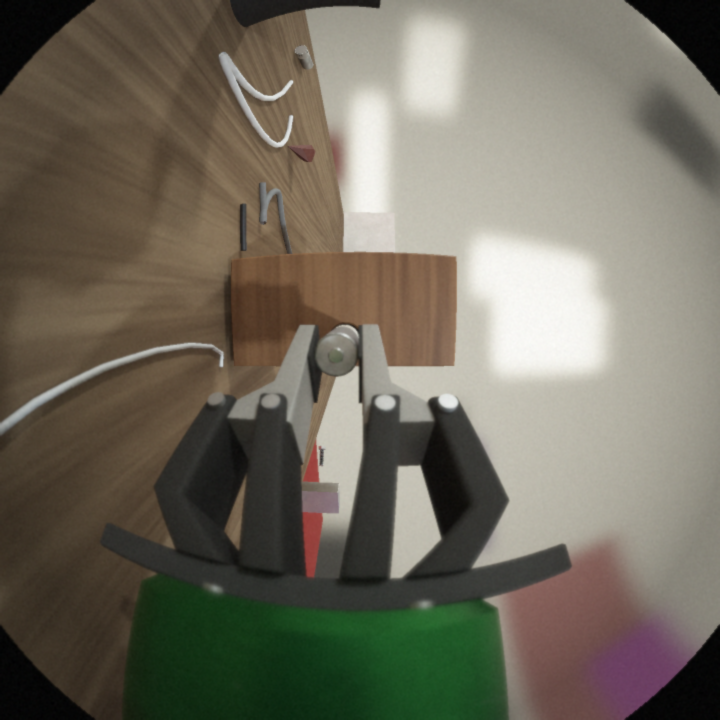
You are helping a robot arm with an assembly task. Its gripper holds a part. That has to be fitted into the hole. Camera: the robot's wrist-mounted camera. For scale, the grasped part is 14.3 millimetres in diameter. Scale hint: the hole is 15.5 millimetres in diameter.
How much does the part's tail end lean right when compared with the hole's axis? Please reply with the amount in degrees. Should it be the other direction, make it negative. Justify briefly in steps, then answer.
Tip at [344, 339]
50 mm back along its center line: [336, 355]
If it were straight, that would be at [336, 355]
The difference has a component of 0.0 px left
At about 3.12 px/mm, that's 0.0 / 3.12 = 0.0 mm
Its tail end leans asin(0.0 / 50) = 0° that way
Final answer: 0

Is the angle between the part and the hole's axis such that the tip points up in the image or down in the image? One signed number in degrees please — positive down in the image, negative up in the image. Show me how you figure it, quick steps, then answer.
Tip at [344, 339]
50 mm back along its center line: [336, 355]
If it were straight, that would be at [336, 355]
The difference has a component of 0.0 px down in the image
At about 3.1 px/mm, that's 0.0 / 3.1 = 0.0 mm
Its tail end leans asin(0.0 / 50) = 0° that way
Final answer: 0

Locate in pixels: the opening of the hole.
[345, 338]

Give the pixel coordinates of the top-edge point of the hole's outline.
[345, 323]

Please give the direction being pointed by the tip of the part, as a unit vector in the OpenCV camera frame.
[0.00, -0.18, 0.98]

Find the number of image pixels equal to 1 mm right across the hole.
2.0

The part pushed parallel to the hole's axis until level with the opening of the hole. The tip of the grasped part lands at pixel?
[344, 338]

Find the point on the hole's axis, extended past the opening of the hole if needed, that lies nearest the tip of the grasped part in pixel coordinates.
[345, 339]
